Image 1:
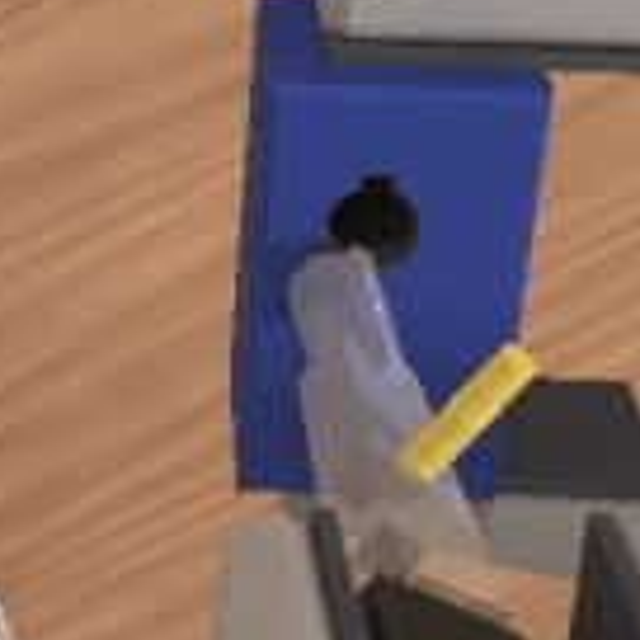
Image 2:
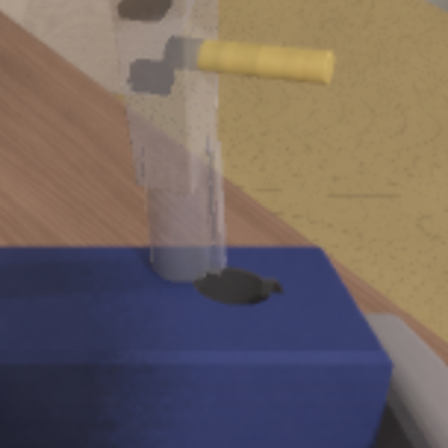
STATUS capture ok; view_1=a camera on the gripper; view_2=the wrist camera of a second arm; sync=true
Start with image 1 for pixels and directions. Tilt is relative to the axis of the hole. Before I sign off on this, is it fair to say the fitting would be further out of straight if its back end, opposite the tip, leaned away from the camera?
Yes

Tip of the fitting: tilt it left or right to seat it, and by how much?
Right by 5°

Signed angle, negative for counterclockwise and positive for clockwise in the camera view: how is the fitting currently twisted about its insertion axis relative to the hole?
32°

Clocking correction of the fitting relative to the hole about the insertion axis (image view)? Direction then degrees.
CCW 32 deg

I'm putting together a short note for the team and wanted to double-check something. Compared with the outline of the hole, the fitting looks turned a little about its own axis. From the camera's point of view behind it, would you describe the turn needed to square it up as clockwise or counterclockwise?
Counterclockwise

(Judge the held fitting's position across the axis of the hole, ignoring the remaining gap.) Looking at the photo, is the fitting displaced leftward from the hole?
Yes

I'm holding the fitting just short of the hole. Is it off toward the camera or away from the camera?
It's off away from the camera.

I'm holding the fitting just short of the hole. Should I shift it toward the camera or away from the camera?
I should shift it toward the camera.

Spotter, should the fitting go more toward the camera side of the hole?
Yes
